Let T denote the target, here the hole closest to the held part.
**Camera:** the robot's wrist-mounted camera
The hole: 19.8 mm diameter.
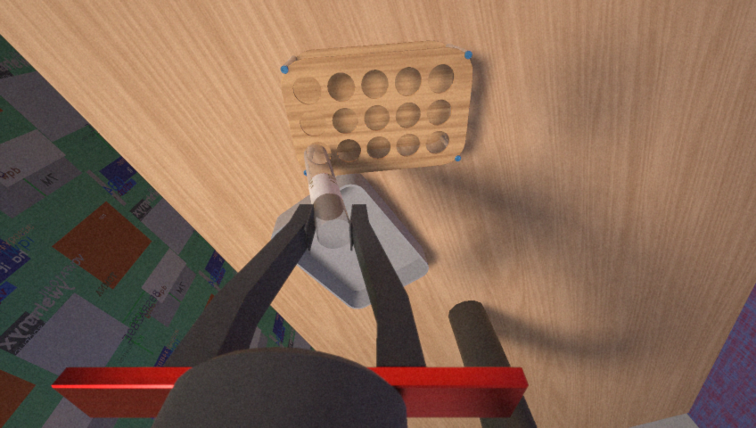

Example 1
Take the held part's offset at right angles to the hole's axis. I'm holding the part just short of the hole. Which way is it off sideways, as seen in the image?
Left.
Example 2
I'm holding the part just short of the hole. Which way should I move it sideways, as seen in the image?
Right.
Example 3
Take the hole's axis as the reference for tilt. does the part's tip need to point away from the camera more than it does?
no
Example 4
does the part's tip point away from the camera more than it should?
yes
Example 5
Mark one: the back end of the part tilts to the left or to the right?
right
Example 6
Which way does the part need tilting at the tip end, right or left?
Right
